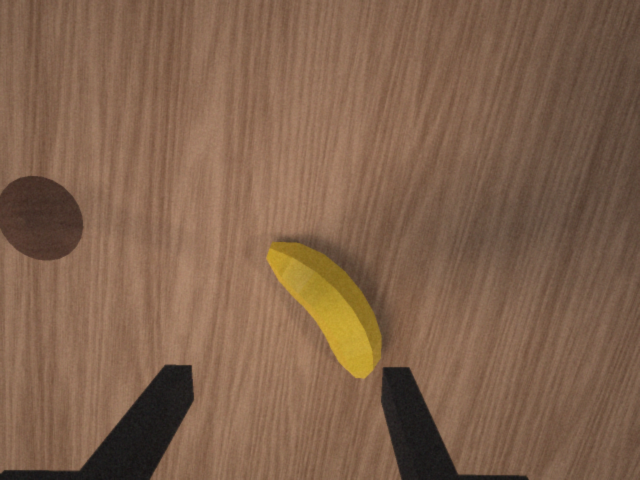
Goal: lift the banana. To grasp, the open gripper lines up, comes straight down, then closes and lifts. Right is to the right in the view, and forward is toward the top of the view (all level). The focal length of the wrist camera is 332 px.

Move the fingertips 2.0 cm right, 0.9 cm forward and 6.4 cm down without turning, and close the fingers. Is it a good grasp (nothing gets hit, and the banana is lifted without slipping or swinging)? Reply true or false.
false

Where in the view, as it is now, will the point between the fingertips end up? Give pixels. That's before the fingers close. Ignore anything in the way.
(338, 289)

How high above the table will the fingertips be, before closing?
1.5 cm

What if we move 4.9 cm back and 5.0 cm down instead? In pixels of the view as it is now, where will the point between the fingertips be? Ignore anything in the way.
(299, 408)

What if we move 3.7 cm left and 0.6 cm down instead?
(180, 371)

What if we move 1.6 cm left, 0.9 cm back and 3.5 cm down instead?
(259, 350)

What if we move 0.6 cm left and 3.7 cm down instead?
(283, 329)
